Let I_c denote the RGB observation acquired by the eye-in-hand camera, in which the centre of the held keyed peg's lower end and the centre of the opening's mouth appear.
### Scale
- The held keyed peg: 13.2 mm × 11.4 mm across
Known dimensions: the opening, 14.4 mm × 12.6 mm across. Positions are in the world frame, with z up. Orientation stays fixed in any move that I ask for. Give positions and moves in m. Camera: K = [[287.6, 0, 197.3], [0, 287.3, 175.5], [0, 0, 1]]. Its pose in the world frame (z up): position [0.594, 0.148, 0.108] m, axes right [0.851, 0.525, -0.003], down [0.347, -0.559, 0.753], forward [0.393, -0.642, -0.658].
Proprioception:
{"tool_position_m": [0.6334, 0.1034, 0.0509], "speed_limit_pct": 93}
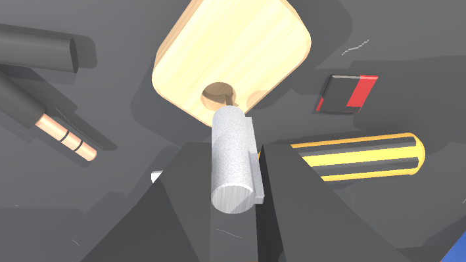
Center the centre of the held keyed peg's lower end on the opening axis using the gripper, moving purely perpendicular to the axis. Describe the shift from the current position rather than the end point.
[-0.0034, -0.0004, 0.0000]

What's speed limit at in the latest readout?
93%
